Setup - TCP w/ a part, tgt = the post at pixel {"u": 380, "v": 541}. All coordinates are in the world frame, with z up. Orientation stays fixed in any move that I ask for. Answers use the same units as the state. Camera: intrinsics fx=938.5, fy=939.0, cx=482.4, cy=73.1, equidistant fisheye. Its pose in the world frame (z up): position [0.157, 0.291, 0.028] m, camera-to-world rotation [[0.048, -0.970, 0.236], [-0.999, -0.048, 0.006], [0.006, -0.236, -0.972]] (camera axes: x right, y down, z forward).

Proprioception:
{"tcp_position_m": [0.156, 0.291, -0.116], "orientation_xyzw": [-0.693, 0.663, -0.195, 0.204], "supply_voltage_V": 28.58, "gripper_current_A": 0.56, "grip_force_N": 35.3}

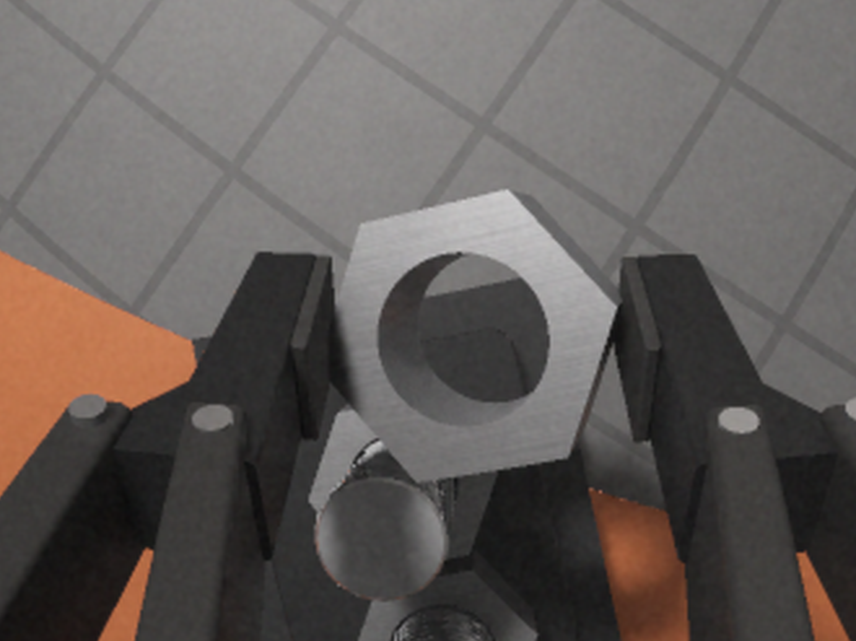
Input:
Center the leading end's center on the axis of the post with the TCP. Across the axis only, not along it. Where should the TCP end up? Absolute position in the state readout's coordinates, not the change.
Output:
[0.117, 0.308, -0.116]
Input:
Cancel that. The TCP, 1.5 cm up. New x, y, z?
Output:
[0.156, 0.291, -0.101]
